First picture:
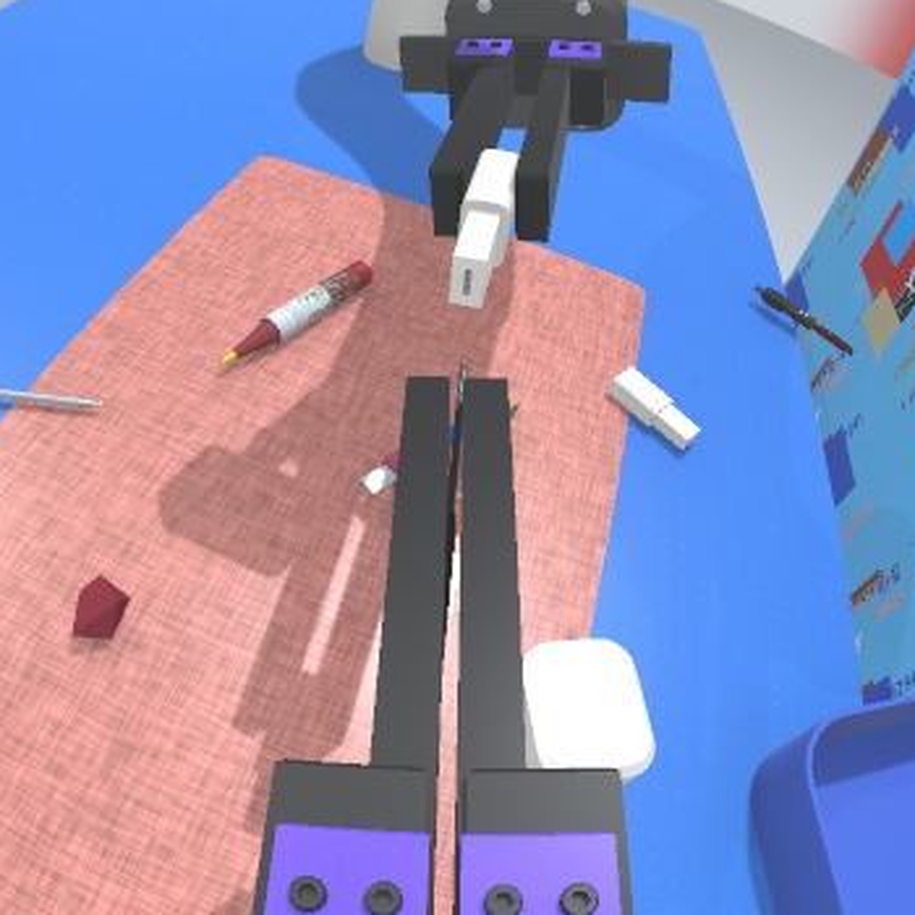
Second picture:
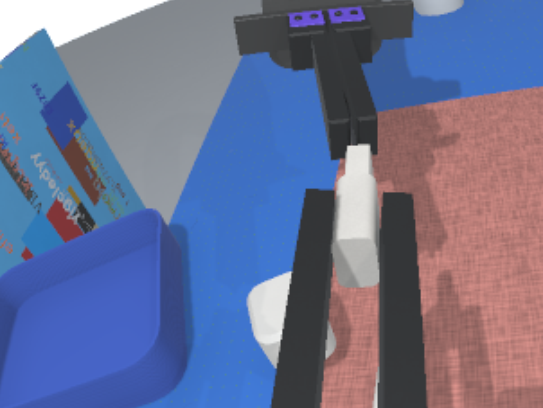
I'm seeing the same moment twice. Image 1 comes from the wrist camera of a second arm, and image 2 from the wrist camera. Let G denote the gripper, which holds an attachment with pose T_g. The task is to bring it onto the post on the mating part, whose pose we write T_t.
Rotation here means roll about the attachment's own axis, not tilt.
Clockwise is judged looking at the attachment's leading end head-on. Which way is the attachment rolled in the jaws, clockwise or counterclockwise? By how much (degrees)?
Clockwise, 8°

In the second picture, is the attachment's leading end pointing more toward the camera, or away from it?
Away

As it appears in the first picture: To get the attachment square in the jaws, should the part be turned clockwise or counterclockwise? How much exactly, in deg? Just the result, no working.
Counterclockwise, 8°

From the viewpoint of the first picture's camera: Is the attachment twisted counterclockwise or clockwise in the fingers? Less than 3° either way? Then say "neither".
Clockwise
